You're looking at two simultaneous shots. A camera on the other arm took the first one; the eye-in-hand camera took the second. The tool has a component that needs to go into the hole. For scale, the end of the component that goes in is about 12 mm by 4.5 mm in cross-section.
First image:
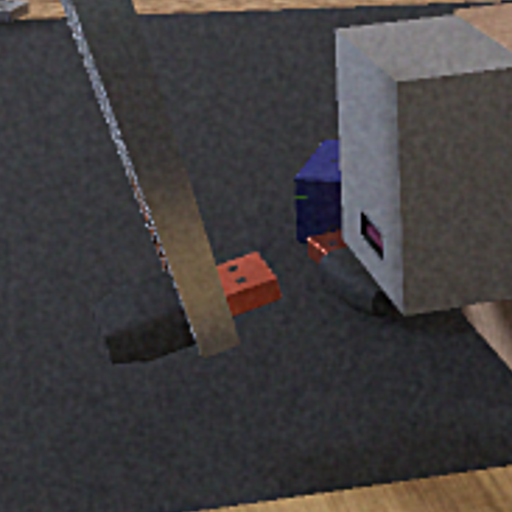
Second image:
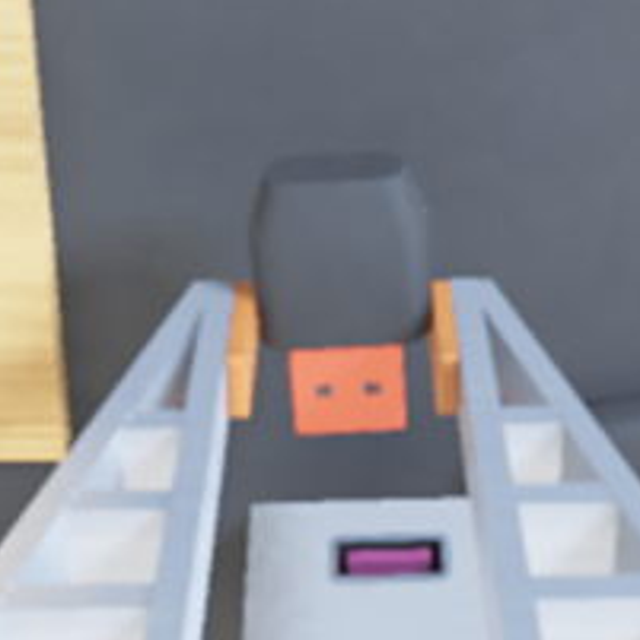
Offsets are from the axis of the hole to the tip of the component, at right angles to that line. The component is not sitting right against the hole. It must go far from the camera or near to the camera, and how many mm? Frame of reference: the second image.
Near to the camera, by 2.8 mm.

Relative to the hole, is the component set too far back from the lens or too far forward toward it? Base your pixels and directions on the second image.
Too far back from the lens, 2.8 mm.

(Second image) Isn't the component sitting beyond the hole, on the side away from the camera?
Yes

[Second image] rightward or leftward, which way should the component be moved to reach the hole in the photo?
rightward

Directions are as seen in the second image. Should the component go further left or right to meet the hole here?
right

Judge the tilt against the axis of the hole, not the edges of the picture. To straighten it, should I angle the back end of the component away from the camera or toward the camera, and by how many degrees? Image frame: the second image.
Toward the camera, 11 degrees

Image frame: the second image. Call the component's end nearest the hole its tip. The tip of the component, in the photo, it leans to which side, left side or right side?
right
